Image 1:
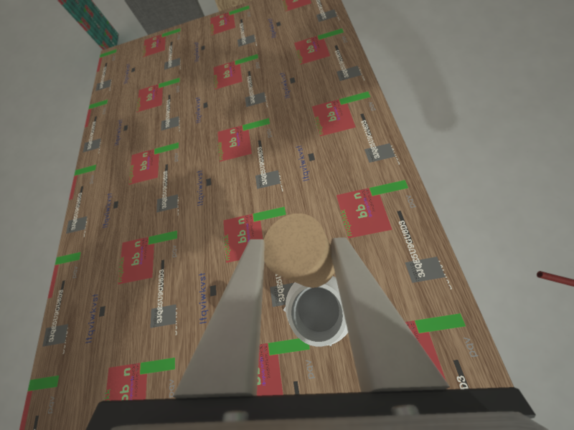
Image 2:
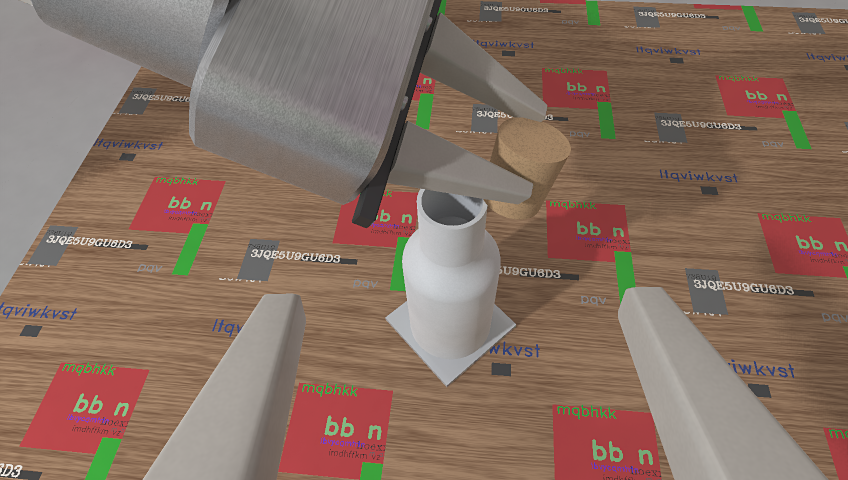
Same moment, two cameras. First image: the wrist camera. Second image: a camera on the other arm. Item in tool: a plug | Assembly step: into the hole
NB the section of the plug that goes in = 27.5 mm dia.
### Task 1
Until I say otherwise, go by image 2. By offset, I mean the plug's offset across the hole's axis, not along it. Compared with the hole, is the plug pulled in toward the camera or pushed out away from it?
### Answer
Pulled in

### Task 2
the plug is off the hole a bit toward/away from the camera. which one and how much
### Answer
toward, 3 mm

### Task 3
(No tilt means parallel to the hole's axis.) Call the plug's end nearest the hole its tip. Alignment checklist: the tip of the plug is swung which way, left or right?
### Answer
left

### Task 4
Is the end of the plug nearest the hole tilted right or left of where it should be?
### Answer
left

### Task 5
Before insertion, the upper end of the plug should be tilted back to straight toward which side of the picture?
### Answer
Left

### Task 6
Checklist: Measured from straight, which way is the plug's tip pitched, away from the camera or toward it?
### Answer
The tip is pitched 12° toward the camera.

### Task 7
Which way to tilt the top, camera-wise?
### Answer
Toward the camera.

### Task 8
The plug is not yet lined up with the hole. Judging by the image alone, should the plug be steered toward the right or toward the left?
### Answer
Toward the left

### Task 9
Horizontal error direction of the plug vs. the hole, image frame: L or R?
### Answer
R

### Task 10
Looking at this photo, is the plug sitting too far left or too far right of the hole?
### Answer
It's sitting too far right.
